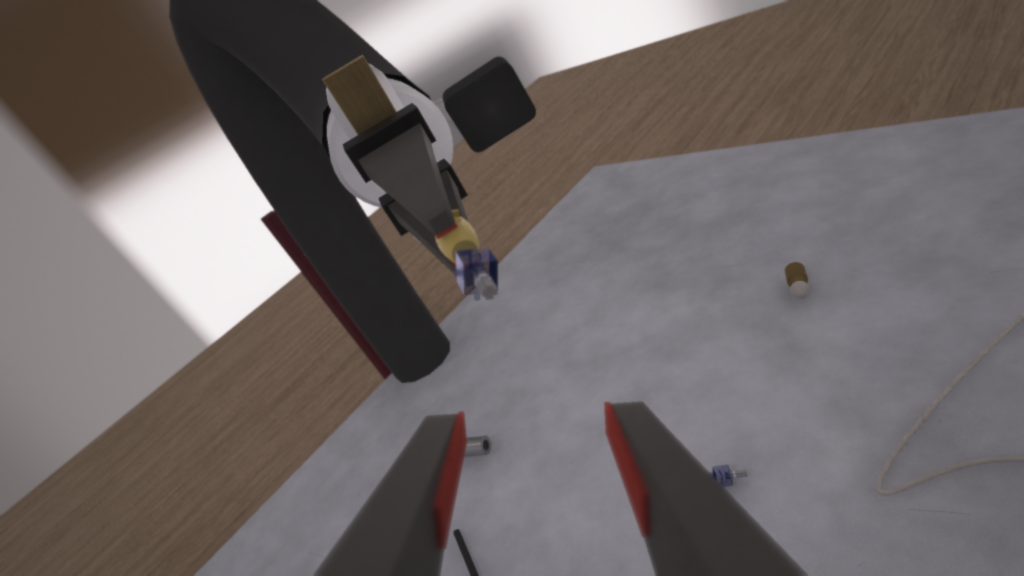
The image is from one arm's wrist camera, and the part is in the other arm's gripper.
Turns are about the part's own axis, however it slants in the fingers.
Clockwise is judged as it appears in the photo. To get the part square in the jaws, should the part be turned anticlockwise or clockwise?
Anticlockwise
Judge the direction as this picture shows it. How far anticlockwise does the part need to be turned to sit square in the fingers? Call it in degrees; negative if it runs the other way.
27
